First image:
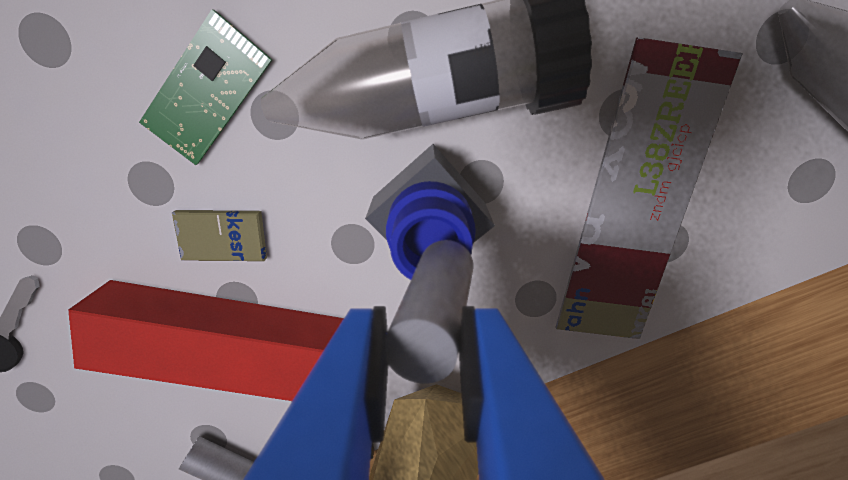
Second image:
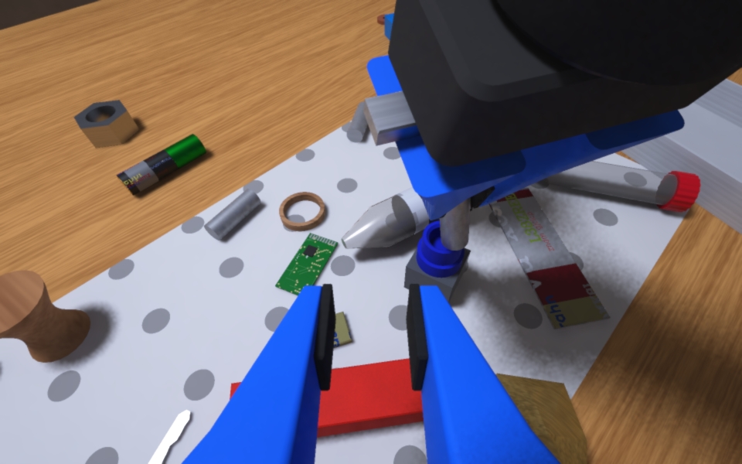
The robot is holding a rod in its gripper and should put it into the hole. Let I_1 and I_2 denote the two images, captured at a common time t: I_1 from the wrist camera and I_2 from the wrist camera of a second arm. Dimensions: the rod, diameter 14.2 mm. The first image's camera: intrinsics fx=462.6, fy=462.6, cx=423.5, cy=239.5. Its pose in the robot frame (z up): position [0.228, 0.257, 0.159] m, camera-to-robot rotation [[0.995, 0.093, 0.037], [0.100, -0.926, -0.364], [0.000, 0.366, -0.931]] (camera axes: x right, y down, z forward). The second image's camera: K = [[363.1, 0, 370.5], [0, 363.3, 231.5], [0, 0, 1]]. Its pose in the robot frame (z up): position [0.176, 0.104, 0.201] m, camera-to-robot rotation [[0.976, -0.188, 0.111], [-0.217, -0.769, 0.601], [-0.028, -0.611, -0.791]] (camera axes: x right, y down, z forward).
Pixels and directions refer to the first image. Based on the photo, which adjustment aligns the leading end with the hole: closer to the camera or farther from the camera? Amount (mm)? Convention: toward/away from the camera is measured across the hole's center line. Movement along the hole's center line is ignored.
closer, 4.6 mm
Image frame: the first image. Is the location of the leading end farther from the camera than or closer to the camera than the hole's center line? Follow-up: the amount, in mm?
farther, 4.6 mm
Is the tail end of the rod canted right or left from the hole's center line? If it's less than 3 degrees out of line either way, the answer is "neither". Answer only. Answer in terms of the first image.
left
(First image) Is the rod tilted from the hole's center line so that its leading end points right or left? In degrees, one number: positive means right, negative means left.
10.0
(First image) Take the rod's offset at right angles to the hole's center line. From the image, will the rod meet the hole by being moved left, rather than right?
Yes
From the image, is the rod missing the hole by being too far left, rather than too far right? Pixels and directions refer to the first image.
No
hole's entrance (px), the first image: (431, 248)
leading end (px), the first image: (446, 264)
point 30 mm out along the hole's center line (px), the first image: (433, 303)
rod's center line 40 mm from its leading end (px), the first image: (419, 352)
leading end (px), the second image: (454, 239)
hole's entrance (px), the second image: (443, 236)
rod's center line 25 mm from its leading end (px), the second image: (454, 210)
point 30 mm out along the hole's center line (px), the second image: (451, 198)
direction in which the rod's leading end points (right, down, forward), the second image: [0.19, 0.56, 0.81]
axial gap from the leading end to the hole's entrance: 1.4 mm
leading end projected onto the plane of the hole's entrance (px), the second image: (454, 240)
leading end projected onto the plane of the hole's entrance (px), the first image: (446, 262)
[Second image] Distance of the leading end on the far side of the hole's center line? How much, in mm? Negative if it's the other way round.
-1.0
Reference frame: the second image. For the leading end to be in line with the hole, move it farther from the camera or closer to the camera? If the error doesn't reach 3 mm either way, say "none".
none
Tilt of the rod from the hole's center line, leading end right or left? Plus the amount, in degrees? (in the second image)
right, 8.1 degrees
